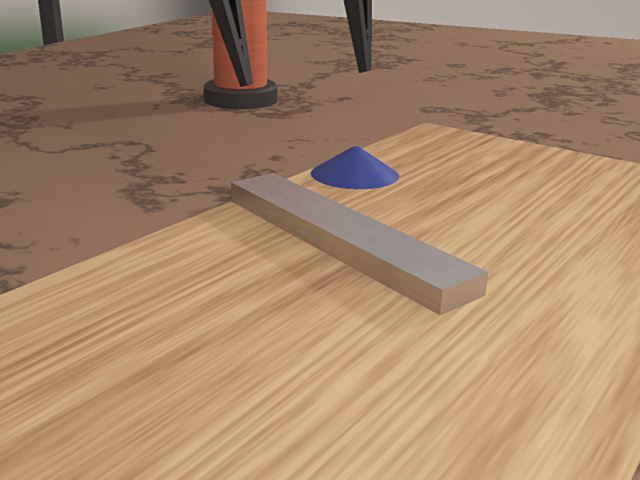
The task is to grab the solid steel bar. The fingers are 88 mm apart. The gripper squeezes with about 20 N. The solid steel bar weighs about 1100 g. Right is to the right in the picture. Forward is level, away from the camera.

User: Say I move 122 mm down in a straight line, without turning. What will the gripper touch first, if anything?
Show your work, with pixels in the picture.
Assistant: Path of the gripper's tip: [309, 78] to [306, 250]
Height above the table: 111 mm to -11 mm
After 110 mm, a finger hits the table at [355, 221].
Answer: The table
